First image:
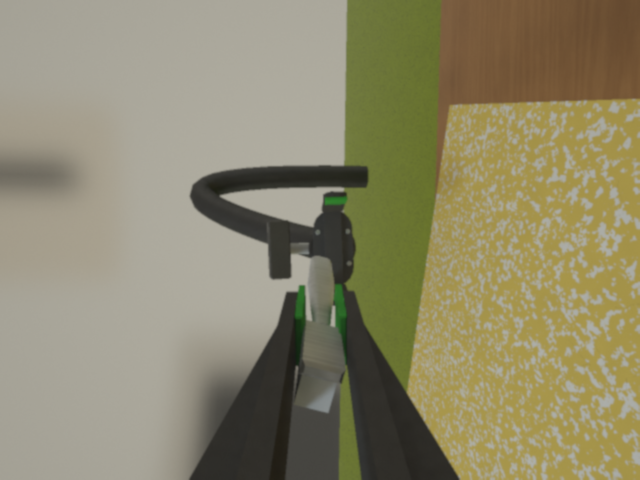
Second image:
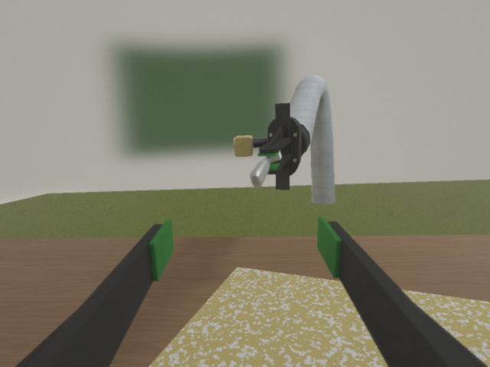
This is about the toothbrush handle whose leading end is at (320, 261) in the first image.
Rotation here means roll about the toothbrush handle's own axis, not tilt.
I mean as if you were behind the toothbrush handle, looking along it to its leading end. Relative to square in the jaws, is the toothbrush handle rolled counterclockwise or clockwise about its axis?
clockwise

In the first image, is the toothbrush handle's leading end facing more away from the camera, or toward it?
away
